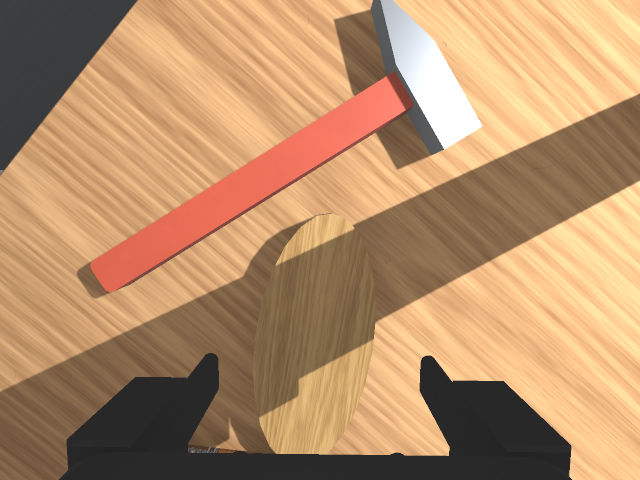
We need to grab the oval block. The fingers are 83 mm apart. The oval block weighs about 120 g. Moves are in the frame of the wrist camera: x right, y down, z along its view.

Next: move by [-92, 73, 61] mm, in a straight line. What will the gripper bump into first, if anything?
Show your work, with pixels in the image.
Path of the gripper's tip: [319, 373] to [162, 458]
Height above the table: 83 mm to 28 mm
Nothing is in the way.
Answer: Nothing

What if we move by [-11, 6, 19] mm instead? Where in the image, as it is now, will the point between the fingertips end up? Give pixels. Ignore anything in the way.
[295, 370]

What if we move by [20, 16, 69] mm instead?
[352, 357]
